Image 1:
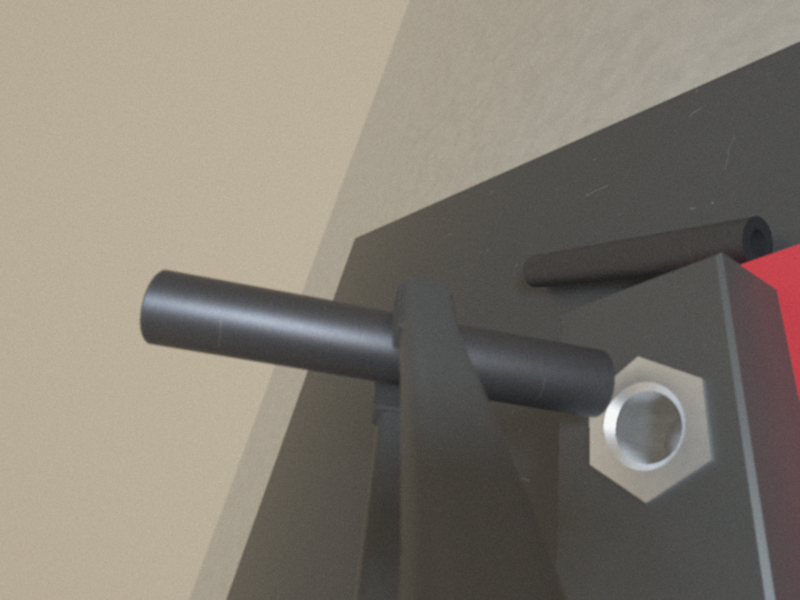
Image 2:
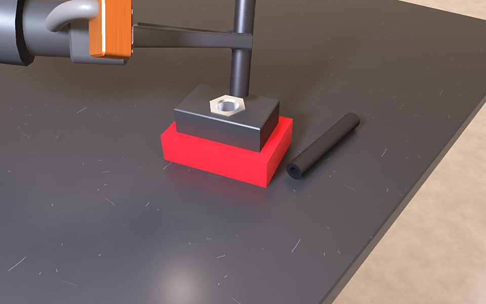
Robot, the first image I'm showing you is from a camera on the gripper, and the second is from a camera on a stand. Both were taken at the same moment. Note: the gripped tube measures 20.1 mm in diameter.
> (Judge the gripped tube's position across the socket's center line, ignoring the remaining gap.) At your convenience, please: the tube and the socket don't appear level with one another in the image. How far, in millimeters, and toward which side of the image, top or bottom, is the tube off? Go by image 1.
Toward the top, 6.2 mm
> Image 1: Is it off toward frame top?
Yes
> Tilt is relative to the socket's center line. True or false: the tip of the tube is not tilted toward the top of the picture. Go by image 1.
False
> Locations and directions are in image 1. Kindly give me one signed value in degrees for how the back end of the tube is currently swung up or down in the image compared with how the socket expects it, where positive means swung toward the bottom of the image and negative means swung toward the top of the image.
+11°
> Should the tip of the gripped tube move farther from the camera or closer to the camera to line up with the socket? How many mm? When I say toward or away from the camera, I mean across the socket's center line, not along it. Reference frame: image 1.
Closer, 10.8 mm
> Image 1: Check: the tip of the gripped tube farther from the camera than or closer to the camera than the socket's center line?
Farther
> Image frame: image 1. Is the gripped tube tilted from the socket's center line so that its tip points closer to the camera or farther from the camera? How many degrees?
Closer, 16°
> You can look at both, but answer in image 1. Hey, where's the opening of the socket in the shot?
(641, 424)
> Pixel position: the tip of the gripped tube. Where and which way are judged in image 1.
(594, 383)
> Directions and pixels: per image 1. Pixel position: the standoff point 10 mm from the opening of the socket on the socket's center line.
(617, 415)
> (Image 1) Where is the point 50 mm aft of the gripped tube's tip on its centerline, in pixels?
(430, 354)
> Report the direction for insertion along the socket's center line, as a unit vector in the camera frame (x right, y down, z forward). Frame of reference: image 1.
[0.85, 0.35, 0.39]
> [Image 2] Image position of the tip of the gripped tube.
(238, 95)
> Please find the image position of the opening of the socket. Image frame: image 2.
(227, 105)
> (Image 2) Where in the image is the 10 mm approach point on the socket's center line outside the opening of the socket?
(226, 96)
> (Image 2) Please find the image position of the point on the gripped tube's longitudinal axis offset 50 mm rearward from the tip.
(242, 45)
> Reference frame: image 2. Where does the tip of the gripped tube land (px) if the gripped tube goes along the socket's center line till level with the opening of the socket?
(238, 103)
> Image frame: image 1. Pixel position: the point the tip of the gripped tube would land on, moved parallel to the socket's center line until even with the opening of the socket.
(619, 393)
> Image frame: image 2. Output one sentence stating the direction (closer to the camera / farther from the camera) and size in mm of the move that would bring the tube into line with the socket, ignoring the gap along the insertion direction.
Move it 1.9 mm closer to the camera.
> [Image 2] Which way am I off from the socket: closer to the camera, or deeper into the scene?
Deeper into the scene.
